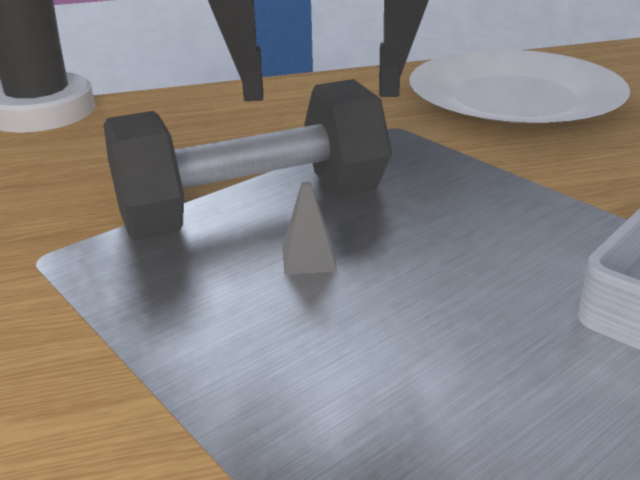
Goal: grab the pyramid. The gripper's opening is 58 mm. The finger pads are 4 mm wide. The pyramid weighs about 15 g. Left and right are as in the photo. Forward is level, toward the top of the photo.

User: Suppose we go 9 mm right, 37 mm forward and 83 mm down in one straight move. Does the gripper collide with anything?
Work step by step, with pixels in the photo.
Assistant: Path of the gripper's tip: (321, 96) to (338, 205)
Height above the table: 98 mm to 15 mm
Nothing is in the way.
Answer: No.
